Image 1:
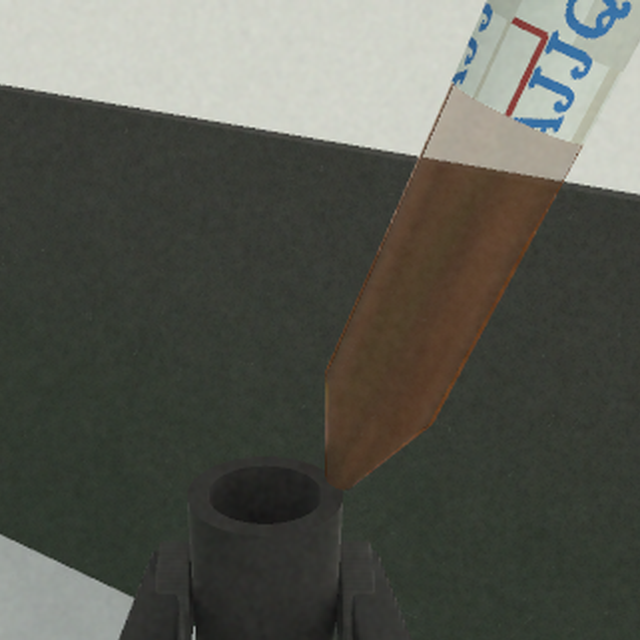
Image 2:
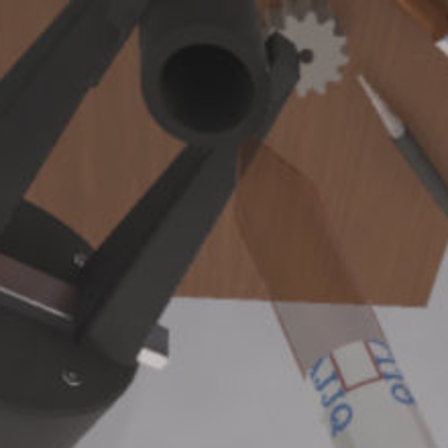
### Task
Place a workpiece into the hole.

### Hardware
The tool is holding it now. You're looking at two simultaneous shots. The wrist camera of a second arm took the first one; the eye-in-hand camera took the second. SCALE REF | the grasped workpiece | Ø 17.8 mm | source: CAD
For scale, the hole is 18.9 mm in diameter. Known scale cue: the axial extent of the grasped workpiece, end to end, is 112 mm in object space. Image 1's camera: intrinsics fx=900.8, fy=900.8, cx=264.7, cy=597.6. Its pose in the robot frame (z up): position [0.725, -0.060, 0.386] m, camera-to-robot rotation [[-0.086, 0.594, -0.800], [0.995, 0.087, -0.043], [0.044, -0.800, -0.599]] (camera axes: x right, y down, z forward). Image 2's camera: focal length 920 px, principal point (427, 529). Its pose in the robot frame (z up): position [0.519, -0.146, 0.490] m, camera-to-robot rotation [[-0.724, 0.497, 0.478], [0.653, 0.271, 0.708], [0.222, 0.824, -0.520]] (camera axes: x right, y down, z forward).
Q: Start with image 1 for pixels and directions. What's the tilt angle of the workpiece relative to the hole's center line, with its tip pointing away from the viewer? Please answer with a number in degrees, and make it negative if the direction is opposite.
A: 2

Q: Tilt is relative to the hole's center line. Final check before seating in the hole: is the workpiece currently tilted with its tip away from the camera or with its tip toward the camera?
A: It is tilted with its tip 2° away from the camera.

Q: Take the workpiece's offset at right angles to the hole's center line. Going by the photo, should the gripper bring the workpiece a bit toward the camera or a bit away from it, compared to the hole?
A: A bit away from the camera, 2.7 mm.

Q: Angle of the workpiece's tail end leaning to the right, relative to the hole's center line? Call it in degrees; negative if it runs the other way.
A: 20

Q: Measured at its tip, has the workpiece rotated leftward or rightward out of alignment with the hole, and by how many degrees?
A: Leftward, 20°

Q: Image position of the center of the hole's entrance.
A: (265, 493)

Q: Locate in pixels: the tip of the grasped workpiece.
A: (338, 481)

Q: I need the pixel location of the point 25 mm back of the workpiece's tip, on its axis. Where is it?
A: (406, 340)

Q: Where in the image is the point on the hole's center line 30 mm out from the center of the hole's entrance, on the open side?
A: (265, 313)

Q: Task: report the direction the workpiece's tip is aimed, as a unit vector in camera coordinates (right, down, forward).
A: [-0.34, 0.72, 0.60]

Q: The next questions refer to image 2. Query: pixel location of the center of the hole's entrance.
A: (207, 90)

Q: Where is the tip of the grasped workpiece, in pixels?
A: (248, 144)

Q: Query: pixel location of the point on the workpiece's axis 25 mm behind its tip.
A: (291, 239)

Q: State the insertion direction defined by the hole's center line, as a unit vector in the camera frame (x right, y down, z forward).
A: [-0.19, -0.81, 0.55]

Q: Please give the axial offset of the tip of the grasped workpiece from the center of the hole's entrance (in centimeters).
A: 0.41 cm

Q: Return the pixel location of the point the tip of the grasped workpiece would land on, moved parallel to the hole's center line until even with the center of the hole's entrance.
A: (247, 133)

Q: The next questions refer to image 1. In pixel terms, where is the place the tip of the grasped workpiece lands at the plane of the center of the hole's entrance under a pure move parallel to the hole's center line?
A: (337, 503)
